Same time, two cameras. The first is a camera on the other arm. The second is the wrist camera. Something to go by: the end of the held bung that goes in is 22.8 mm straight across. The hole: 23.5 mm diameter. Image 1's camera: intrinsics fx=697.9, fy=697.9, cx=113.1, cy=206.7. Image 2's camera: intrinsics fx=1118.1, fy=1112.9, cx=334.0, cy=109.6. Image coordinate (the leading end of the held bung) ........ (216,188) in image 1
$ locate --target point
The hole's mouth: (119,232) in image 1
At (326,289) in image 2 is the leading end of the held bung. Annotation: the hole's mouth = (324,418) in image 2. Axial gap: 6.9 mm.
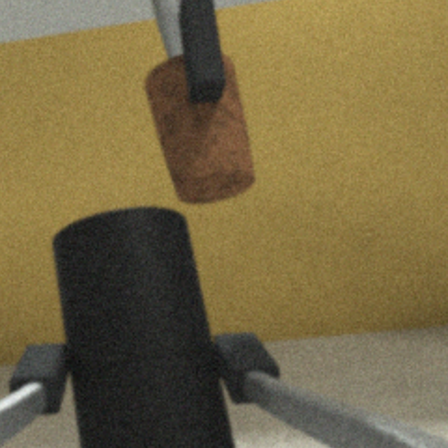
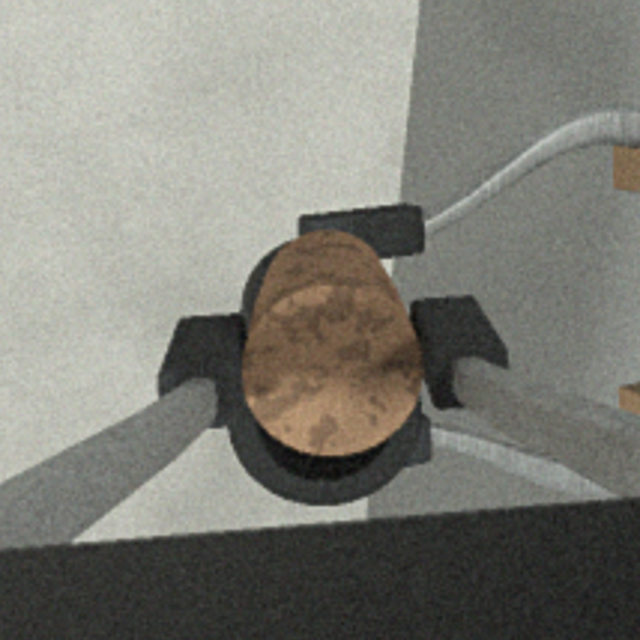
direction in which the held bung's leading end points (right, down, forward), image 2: [-0.03, -0.18, 0.98]
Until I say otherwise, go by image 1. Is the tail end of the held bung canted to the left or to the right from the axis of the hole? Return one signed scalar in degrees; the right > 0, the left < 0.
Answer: -0.5
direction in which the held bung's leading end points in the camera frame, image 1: [0.17, 0.92, -0.36]
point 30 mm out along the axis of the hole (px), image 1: (100,124)
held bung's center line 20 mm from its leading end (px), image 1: (198,118)
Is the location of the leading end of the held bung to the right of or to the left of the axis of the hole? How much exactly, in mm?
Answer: right, 25.5 mm
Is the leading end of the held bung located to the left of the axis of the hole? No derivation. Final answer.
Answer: no
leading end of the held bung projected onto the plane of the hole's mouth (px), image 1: (222,213)
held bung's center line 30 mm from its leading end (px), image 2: (332,364)
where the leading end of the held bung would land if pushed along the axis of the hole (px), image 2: (325,275)
